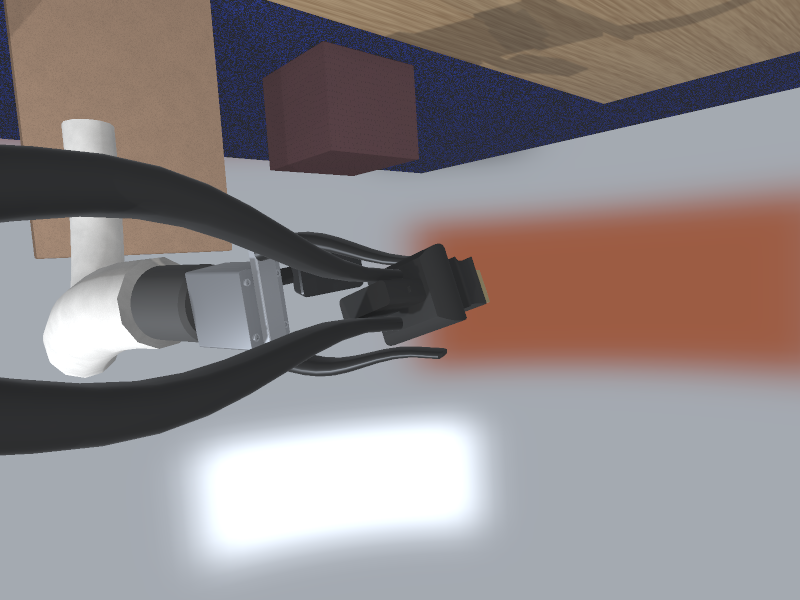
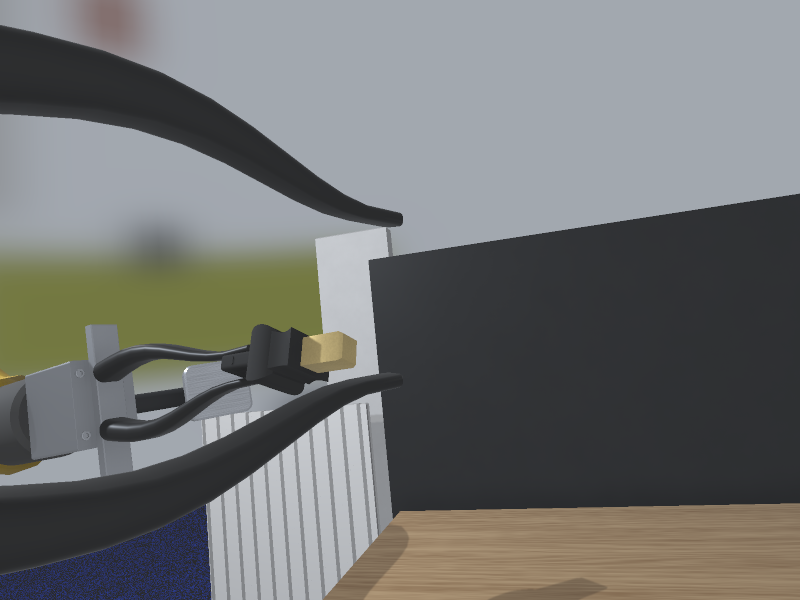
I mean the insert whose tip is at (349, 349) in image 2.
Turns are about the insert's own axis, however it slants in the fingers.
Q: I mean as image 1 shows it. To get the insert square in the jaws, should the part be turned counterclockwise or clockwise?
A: Clockwise
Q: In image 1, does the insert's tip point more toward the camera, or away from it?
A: Away
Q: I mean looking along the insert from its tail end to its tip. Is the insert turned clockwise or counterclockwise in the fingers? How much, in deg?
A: 18° counterclockwise
